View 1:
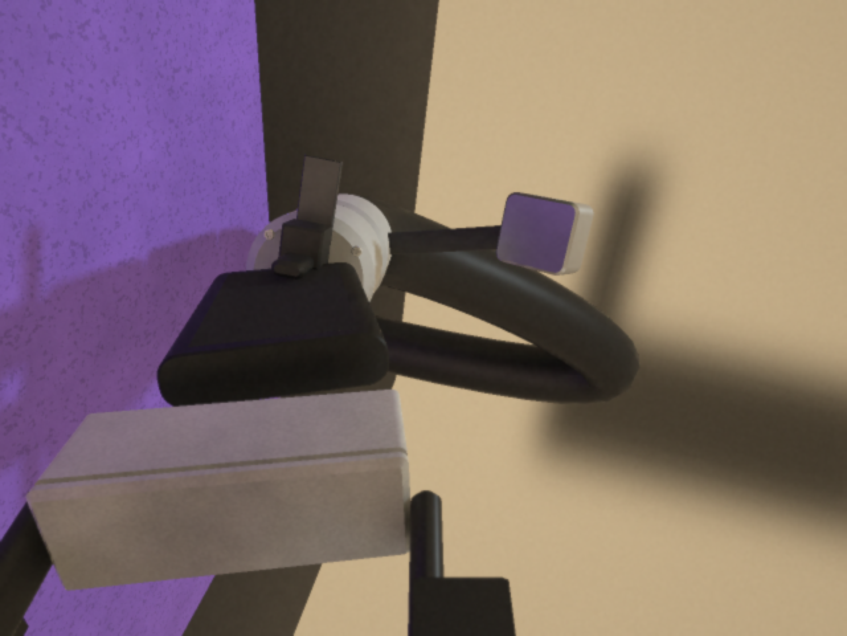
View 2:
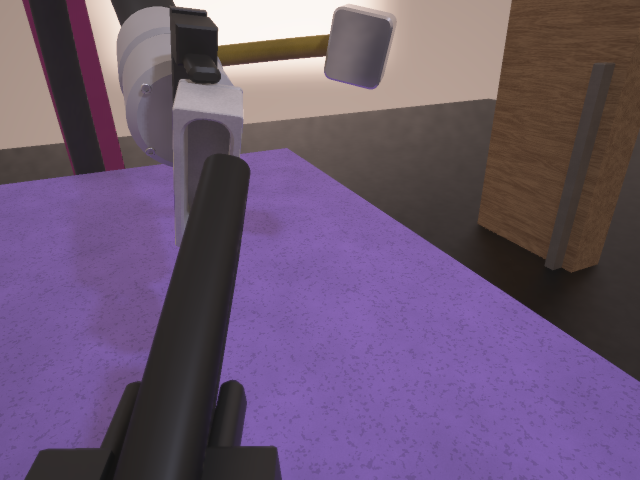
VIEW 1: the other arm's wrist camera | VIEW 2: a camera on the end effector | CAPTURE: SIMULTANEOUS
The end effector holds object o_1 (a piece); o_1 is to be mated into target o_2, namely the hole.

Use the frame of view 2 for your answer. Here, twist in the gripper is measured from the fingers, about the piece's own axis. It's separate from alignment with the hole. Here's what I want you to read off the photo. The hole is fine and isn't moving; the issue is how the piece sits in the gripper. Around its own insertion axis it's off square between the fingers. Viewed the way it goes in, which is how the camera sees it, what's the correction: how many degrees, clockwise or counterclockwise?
14.0 degrees counterclockwise

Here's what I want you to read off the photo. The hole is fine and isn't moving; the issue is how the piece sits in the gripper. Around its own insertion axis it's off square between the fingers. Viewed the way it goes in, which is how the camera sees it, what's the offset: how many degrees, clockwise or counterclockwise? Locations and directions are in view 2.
14.0 degrees clockwise

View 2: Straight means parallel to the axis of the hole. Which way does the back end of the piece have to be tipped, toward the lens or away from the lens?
Toward the lens

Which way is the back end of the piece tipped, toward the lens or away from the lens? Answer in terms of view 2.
Away from the lens

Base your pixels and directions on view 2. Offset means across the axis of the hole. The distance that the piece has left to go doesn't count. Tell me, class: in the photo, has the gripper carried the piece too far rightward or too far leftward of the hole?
It has carried it too far rightward.

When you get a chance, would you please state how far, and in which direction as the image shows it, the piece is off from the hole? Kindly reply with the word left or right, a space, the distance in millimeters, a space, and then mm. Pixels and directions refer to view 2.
right 7.7 mm

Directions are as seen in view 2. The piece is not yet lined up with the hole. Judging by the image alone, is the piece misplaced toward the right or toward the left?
Toward the right

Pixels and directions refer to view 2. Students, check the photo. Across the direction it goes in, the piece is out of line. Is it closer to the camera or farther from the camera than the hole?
Closer

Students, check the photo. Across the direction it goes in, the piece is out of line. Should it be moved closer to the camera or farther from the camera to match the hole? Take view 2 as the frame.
Farther

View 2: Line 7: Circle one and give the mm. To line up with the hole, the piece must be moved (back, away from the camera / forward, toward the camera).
Back, away from the camera, 4.0 mm

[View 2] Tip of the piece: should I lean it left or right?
Left.
